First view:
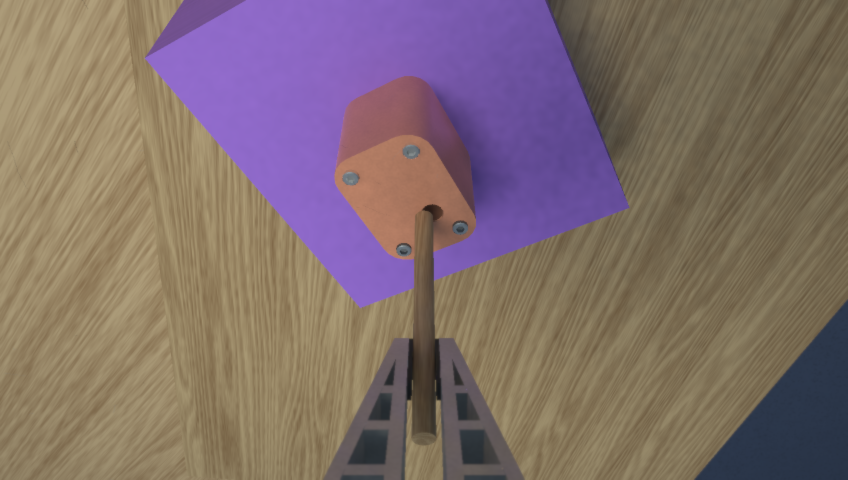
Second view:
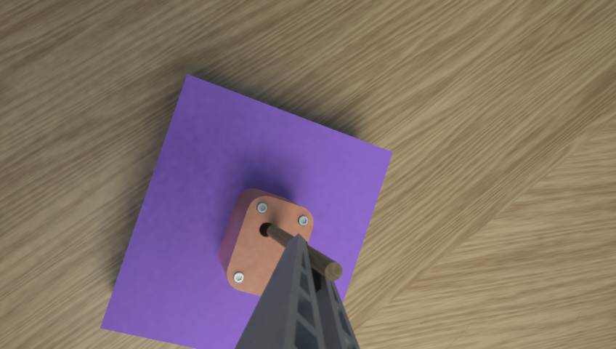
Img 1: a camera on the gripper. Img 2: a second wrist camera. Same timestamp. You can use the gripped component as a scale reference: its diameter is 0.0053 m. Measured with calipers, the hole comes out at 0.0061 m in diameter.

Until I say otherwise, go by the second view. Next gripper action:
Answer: Move the gripped component 3 mm left and 1 mm up in the image. Then push it straight in.
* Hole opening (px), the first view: x=432, y=213
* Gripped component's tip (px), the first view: x=424, y=217
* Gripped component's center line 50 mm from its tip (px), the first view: x=424, y=358
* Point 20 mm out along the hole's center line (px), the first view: x=433, y=260
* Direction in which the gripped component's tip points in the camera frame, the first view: [0.00, -0.69, 0.72]
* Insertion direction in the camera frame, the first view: [-0.01, -0.66, 0.75]
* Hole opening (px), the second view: x=266, y=229
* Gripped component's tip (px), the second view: x=273, y=231
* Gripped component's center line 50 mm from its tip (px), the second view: x=310, y=255
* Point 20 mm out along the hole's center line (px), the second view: x=277, y=239
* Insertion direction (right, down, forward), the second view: [-0.28, -0.07, 0.96]
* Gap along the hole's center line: 0 mm
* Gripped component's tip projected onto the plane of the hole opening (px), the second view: x=272, y=231
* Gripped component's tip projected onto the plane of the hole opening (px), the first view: x=423, y=217
